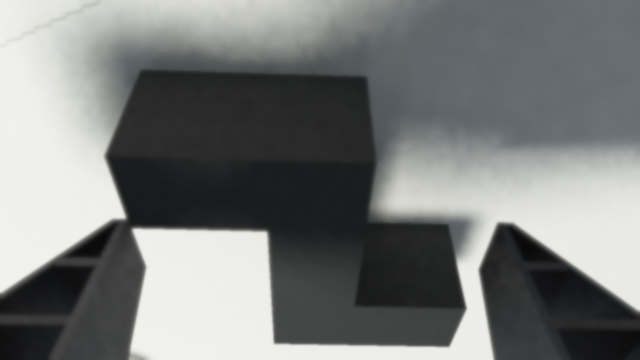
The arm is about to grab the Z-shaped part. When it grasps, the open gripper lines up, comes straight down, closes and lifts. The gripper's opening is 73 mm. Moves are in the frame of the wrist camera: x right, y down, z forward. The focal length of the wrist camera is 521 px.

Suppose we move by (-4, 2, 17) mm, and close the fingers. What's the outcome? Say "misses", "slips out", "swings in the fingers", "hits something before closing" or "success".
success
